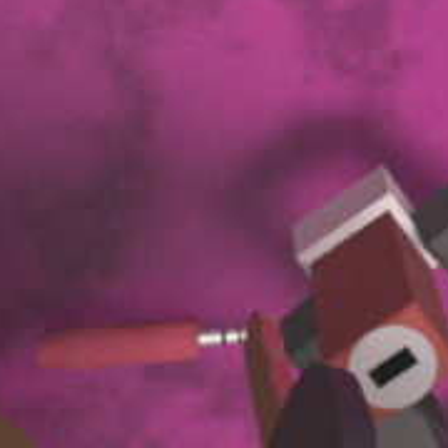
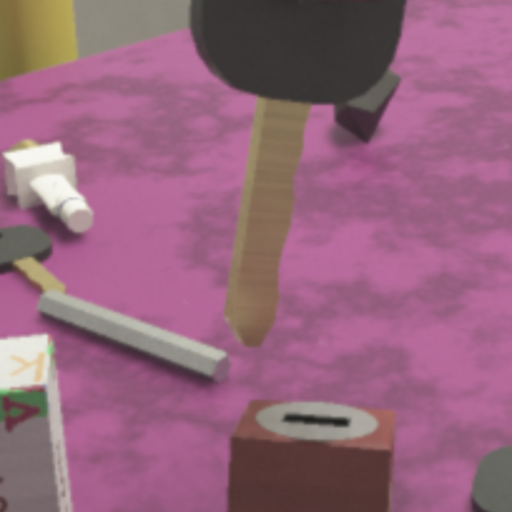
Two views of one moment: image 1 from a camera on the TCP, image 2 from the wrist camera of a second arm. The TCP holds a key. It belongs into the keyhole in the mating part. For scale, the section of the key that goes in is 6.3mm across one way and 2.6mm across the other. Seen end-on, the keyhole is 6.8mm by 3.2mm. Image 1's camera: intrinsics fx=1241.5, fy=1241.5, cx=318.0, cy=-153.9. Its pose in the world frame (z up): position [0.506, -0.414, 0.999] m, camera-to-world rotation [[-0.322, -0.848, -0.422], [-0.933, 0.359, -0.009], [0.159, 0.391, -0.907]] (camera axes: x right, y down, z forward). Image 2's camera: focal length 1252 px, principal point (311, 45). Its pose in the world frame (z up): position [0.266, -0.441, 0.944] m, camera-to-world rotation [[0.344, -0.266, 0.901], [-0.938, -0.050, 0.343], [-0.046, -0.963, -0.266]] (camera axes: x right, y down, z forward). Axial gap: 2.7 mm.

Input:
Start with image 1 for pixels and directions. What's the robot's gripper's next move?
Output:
Swing the key's tail end 5 deg left and 3 deg farther from the camera, pivoting on its tip. Turn it 32 deg clockwise, as seen from its tail end. Move the key 17 mm right and 11 mm farther from the camera. Then guide it straight in.
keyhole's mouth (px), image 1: (392, 367)
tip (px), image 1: (258, 320)
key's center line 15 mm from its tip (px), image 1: (271, 377)
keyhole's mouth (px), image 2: (316, 420)
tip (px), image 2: (248, 343)
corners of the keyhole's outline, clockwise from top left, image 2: (285, 413), (351, 418), (349, 428), (281, 422)
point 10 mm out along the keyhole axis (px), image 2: (321, 322)
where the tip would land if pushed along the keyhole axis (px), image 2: (247, 366)
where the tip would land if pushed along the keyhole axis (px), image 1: (258, 309)

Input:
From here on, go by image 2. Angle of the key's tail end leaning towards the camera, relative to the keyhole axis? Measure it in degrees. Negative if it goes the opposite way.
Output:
+1
